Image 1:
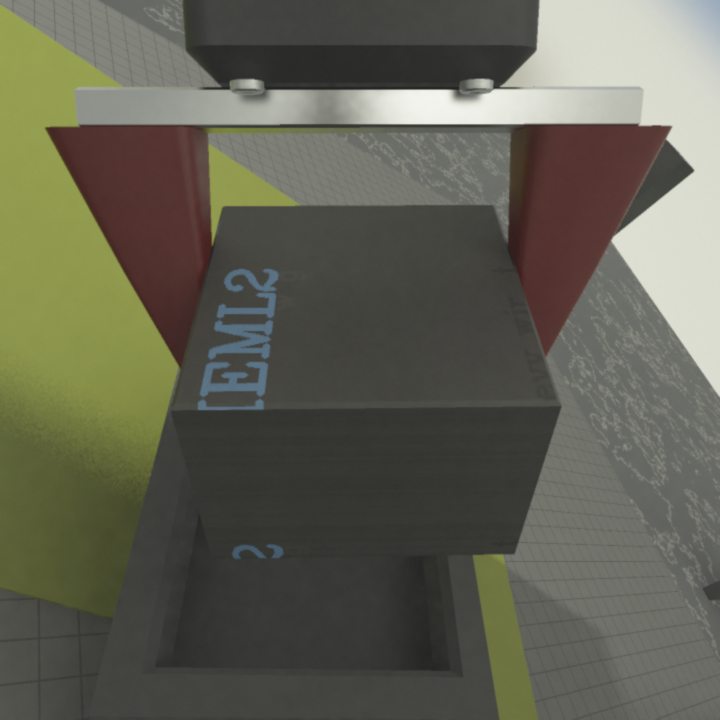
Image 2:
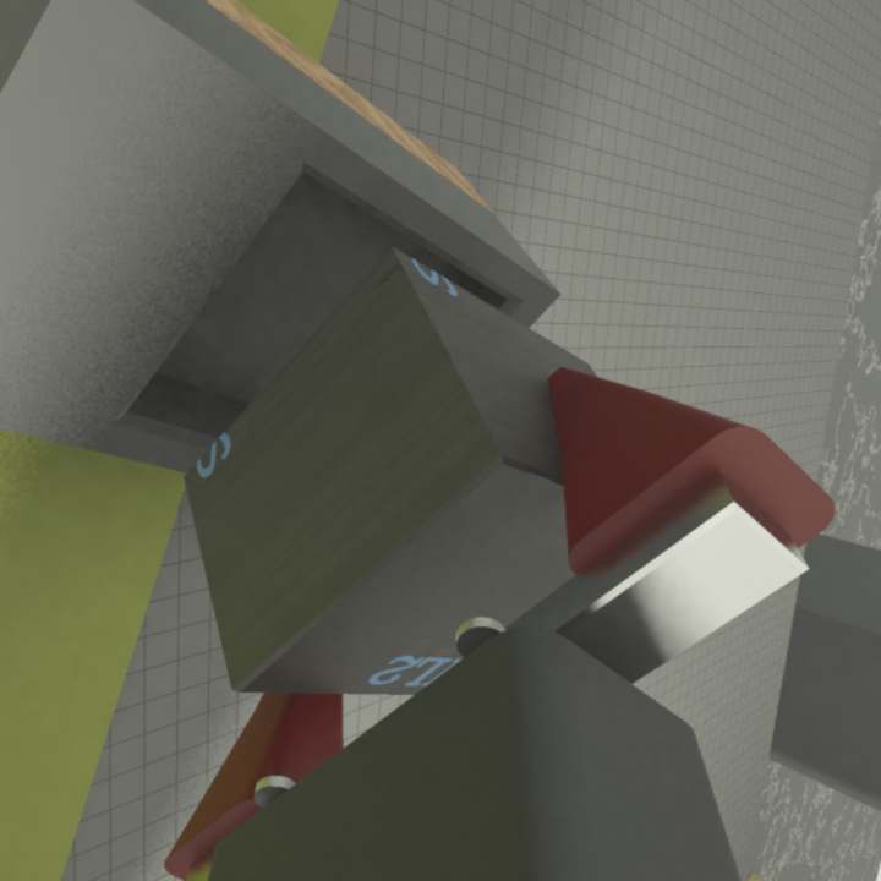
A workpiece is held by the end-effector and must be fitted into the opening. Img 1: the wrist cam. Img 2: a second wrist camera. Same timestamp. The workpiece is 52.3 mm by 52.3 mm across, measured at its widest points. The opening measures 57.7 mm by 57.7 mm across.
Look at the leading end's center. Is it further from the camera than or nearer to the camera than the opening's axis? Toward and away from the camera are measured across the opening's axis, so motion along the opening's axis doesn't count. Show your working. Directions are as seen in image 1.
Image 1: leading end at [360, 441], opening at [310, 534]
Image 2: leading end at [397, 414], opening at [332, 358]
Let g be the gap along the axis, d the offset away from image 1's camera, and s the offset to the right in image 1
s ≈ 8.8 mm
In image 1 it looks 18.5 mm out along the axis: 0.53 g + 0.85 d - 0.05 s = 18.5
In image 2 it looks 13.6 mm out along the axis: 0.7 g - 0.63 d - 0.32 s = 13.6
Solving: g = 27.9 mm, d = 4.9 mm
Final answer: further
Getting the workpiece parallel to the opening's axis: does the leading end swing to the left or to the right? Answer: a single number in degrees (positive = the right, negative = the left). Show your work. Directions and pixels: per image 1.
Leading end at [360, 441]
30 mm back along its center line: [362, 329]
If it were straight, that would be at [375, 329]
The difference has a component of 13.4 px to the left
At about 5.83 px/mm, that's 13.4 / 5.83 = 2.3 mm
Its rear end leans asin(2.3 / 30) = 4° that way, so its leading end points to the right
Final answer: -4
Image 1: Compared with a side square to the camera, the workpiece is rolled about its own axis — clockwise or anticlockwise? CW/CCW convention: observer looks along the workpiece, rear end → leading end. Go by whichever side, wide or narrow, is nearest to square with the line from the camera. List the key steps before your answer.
Across its leading end, its midline runs from [234, 443] to [486, 440]
Square to the camera, that would run from [234, 440] to [486, 443]
So it's rolled about 2° anticlockwise
Final answer: anticlockwise
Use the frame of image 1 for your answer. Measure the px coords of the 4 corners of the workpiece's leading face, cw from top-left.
[247, 357], [468, 355], [509, 552], [216, 557]
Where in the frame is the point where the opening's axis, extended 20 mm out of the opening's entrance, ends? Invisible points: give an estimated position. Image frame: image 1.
[313, 480]
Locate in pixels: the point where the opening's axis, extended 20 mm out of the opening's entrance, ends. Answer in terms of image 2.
[367, 425]
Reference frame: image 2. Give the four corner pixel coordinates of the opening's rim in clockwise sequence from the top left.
[306, 177], [512, 304], [350, 481], [128, 419]
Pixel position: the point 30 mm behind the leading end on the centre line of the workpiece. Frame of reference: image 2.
[460, 556]
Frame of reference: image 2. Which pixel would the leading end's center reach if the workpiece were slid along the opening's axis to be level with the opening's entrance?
[344, 317]
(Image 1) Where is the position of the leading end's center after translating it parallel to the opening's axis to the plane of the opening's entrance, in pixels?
[350, 519]
